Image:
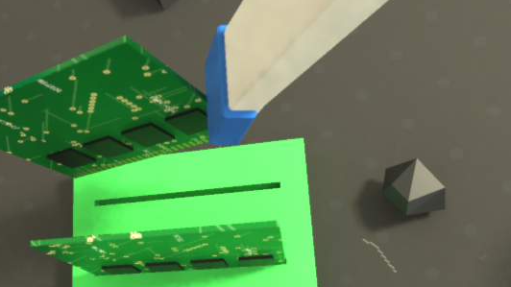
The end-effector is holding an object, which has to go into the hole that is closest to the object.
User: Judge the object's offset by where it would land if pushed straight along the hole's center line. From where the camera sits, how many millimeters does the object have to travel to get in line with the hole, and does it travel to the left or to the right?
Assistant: 5.0 mm, to the right
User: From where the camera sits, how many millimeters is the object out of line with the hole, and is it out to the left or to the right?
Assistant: 5.0 mm, to the left
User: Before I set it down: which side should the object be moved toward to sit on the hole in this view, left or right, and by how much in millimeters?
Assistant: Right, 5.0 millimeters
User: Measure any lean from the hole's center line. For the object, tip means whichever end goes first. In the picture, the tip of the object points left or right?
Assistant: right
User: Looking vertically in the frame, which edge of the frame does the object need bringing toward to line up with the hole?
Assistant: The bottom edge
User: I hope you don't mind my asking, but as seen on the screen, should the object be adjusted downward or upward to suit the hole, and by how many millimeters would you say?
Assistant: Downward, 6.6 mm
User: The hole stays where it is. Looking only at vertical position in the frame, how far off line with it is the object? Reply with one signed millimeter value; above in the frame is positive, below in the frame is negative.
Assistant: +6.6 mm
